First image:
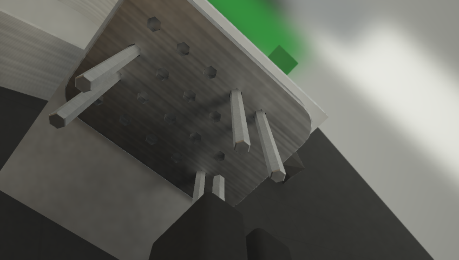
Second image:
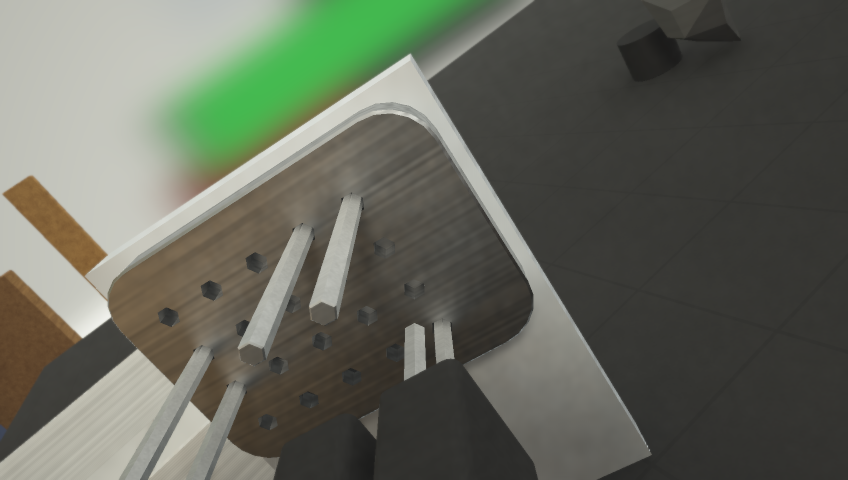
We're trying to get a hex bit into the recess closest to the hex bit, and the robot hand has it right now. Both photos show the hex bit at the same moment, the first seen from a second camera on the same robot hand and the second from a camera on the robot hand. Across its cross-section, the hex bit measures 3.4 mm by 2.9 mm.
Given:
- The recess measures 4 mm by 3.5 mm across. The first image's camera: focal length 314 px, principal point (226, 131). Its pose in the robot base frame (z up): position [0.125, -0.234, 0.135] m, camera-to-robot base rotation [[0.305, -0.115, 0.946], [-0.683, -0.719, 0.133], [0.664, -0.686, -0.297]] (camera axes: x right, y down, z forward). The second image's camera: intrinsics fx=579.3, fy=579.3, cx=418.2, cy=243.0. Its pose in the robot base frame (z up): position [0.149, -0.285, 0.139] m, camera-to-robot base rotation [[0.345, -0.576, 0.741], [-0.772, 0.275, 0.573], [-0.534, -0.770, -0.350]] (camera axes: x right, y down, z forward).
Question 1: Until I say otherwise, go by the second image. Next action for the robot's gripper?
It's lined up and straight, so slide it straight in.
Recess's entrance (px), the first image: (219, 156)
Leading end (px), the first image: (218, 179)
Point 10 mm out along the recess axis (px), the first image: (218, 173)
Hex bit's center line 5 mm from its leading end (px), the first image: (218, 189)
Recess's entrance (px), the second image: (414, 289)
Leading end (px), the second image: (414, 331)
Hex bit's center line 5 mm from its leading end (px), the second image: (415, 351)
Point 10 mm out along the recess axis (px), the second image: (414, 320)
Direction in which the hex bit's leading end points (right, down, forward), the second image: [-0.01, -0.41, 0.91]
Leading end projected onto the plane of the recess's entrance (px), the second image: (414, 289)
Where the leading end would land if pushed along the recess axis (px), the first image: (219, 156)
